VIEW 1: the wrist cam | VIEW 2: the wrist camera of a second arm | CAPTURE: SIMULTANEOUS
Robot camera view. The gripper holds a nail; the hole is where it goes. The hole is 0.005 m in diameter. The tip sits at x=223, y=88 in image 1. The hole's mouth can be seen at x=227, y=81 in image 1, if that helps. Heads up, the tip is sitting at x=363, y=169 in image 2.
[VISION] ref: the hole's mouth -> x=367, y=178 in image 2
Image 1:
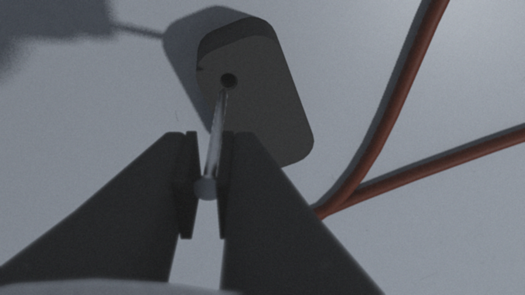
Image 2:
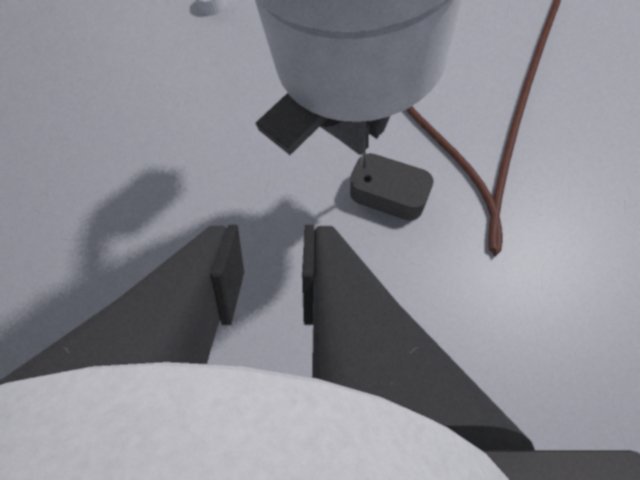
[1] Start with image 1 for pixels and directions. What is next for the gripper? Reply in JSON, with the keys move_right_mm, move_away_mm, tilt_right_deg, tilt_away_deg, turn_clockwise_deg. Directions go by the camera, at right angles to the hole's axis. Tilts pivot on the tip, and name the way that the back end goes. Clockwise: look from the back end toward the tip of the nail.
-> {"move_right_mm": 1.4, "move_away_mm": 2.3, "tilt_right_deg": 6, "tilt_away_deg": -1, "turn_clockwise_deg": 0}
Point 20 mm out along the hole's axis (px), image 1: x=230, y=111
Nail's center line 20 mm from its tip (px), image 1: x=218, y=124
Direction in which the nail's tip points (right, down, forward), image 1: [0.00, -0.57, 0.82]
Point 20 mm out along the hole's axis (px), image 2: x=369, y=160
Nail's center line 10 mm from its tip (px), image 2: x=363, y=160
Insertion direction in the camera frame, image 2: [0.06, 0.40, 0.91]
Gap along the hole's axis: 10 mm
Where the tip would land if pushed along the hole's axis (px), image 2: x=363, y=177
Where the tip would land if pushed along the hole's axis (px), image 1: x=223, y=74

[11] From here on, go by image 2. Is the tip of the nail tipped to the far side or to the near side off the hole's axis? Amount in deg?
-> Far side, 5.0 degrees
